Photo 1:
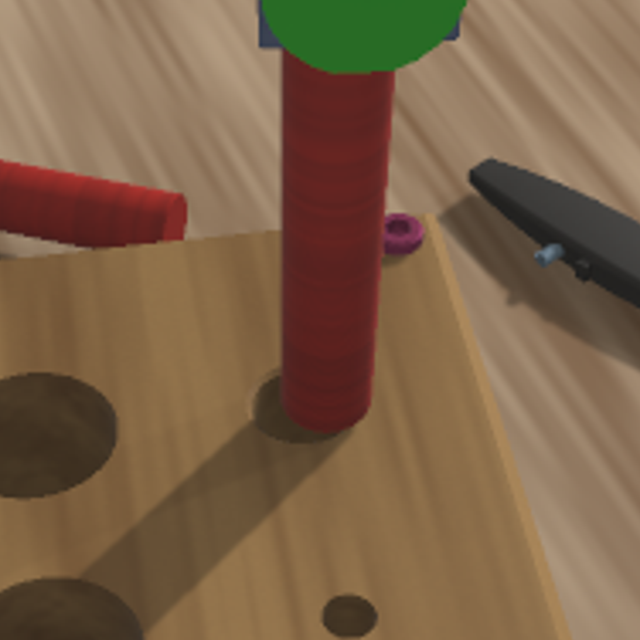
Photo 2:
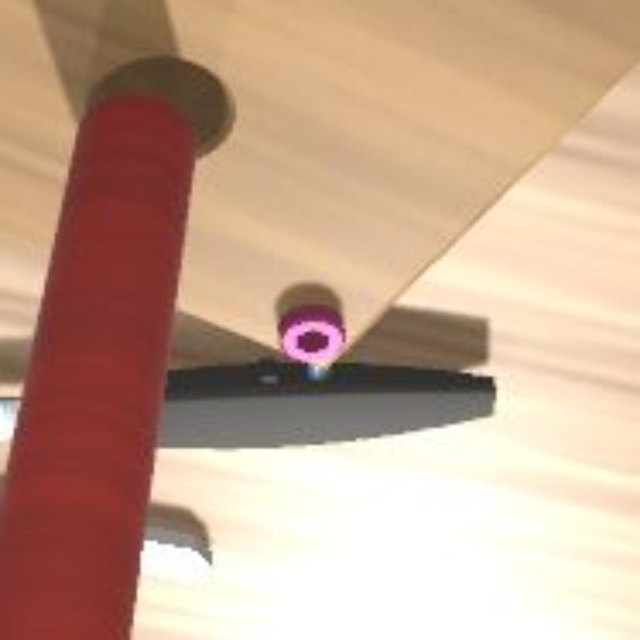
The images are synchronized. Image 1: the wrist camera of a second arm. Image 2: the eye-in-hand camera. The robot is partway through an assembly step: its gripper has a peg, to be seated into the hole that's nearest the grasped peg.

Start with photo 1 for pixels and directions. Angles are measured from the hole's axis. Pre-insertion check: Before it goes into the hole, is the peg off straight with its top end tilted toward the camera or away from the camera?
Its top end is tilted 8° toward the camera.
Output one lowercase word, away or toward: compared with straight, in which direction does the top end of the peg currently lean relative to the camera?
toward
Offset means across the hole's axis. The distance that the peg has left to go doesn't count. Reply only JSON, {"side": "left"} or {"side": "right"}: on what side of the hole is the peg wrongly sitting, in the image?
{"side": "right"}
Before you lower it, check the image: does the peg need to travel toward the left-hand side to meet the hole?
Yes
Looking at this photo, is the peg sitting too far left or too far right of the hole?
It's sitting too far right.
